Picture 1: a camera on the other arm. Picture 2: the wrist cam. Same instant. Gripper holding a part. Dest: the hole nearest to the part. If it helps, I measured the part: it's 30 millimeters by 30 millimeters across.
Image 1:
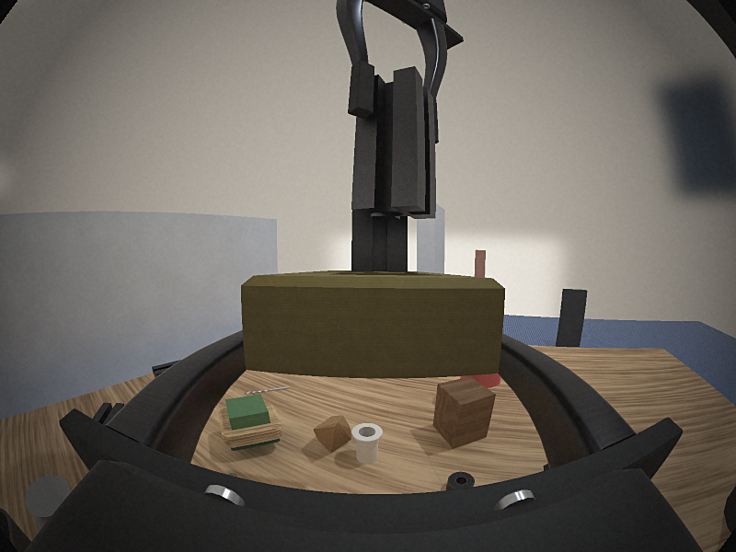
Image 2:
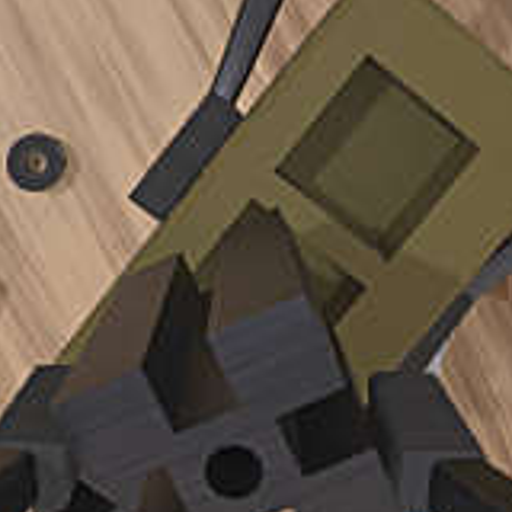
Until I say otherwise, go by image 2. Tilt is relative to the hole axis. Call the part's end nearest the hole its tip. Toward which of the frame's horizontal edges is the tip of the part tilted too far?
Toward the bottom edge

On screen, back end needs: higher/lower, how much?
Lower, 1.6°

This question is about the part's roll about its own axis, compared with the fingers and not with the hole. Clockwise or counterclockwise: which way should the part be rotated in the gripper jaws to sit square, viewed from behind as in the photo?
Clockwise

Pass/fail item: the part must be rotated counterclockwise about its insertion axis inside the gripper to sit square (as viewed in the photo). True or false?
False

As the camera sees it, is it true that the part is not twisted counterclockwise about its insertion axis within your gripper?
No

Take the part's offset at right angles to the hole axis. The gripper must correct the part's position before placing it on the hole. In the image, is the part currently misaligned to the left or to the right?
To the left

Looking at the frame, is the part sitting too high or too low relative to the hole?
Too high

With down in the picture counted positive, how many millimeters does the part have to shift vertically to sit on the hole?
3.9 mm

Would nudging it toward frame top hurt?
Yes

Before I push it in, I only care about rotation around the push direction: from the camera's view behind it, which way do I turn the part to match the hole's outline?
Counterclockwise

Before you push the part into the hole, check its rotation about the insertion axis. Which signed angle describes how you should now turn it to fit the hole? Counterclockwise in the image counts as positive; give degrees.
+26.8°

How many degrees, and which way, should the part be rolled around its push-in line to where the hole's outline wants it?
26.8° counterclockwise.
